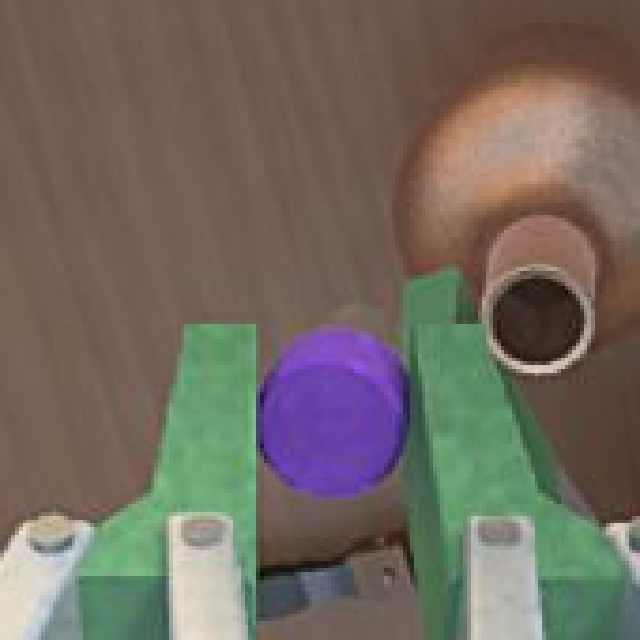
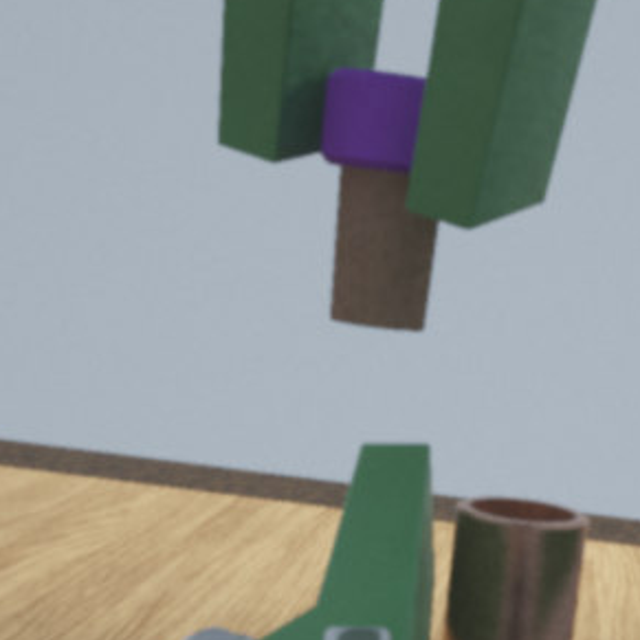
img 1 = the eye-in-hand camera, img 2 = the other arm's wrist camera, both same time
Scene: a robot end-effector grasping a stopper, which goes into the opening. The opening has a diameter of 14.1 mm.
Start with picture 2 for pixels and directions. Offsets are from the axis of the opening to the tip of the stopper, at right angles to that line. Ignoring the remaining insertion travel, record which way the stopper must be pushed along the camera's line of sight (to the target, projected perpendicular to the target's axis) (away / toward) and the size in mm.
Toward, 12 mm

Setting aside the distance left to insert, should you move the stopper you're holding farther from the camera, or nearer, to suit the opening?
Nearer

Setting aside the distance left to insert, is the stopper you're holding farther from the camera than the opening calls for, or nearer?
Farther

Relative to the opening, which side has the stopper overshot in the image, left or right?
Left

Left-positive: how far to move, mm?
-22 mm
